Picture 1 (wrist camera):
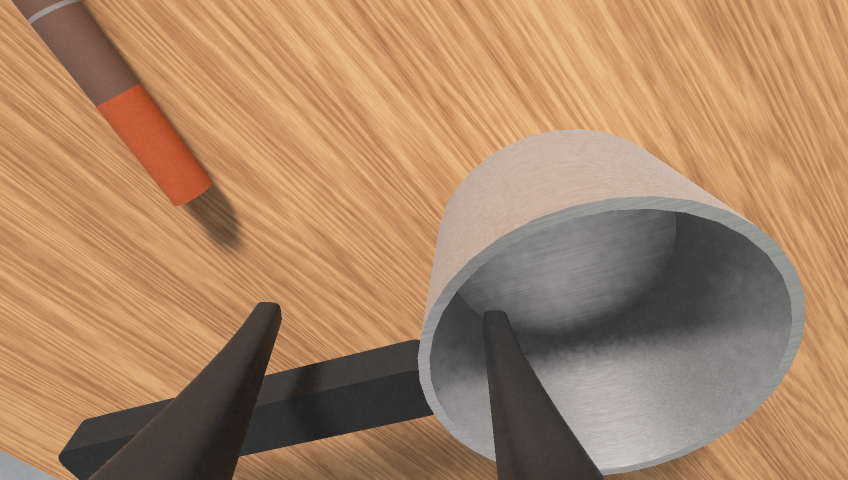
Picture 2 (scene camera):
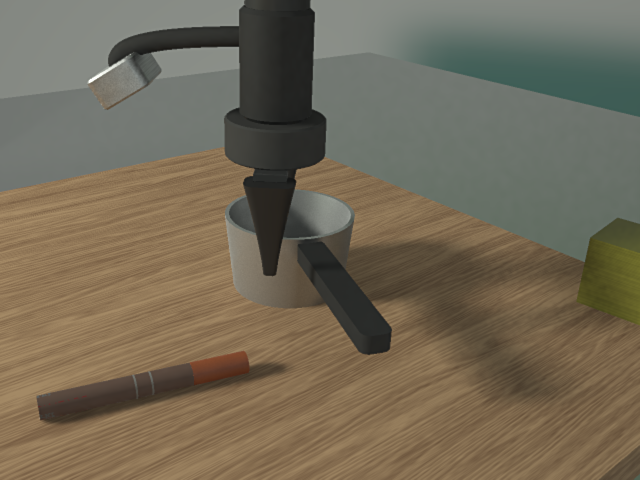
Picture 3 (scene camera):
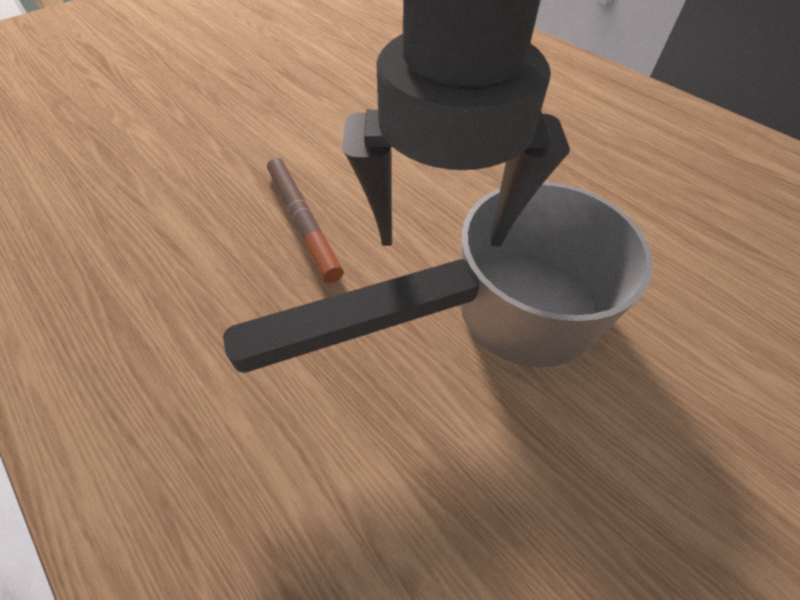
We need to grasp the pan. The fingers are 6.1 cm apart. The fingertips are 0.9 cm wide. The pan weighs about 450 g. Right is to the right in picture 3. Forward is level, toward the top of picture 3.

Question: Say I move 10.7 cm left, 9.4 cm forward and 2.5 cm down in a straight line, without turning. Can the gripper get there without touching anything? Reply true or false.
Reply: false
